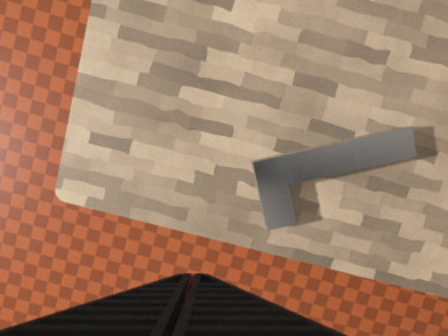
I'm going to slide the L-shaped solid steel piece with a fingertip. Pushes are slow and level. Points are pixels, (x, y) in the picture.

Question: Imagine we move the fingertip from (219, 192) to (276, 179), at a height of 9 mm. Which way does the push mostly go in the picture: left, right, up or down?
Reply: right

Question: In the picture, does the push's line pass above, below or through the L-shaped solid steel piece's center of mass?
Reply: Through it

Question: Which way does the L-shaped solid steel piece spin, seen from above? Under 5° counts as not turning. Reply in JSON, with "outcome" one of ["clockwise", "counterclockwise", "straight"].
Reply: {"outcome": "straight"}
